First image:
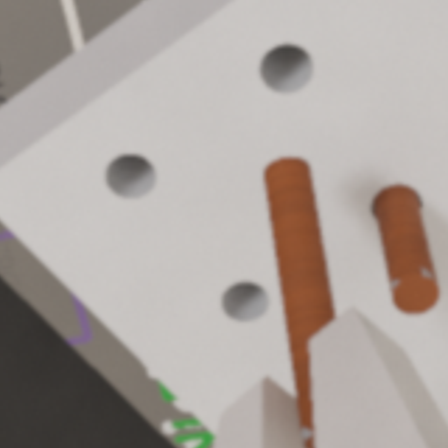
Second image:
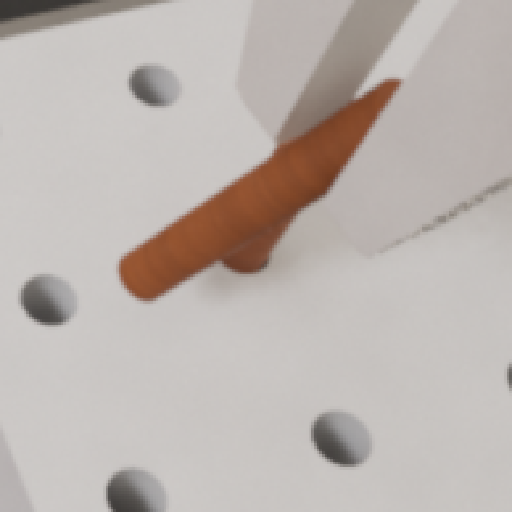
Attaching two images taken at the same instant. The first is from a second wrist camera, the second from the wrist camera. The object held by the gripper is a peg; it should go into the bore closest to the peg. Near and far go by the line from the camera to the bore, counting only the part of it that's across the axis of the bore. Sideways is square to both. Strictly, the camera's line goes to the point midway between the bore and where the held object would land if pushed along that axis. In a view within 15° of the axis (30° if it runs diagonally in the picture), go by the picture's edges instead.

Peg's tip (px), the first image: [287, 172]
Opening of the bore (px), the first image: [286, 68]
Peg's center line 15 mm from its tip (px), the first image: [305, 288]
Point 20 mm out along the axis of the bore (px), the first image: [297, 160]
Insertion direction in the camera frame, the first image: [-0.02, -0.60, 0.80]
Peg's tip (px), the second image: [140, 276]
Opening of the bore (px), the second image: [48, 300]
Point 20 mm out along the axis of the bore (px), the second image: [94, 197]
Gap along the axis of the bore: 10 mm
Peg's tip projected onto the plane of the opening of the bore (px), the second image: [114, 324]
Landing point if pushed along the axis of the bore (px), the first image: [282, 125]
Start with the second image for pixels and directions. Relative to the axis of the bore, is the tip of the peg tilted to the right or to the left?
Left
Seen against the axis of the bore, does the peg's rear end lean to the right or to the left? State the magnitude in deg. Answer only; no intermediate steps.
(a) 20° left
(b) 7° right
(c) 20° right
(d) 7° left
c
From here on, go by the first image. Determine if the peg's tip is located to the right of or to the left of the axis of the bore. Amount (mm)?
Left, 1 mm
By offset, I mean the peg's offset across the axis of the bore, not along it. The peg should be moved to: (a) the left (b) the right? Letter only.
b
